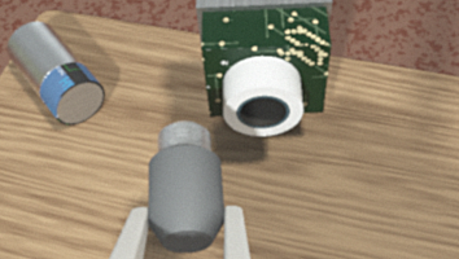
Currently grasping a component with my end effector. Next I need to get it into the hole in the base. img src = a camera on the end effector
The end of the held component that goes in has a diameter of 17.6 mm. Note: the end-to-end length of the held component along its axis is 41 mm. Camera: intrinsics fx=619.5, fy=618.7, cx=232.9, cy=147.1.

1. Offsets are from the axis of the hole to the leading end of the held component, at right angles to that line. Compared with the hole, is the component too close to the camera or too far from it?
Too close

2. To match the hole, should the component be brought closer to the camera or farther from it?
Farther

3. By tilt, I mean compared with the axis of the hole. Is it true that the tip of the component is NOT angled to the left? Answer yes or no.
no

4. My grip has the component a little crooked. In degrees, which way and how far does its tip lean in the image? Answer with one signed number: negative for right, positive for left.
3°

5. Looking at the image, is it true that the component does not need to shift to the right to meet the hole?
No
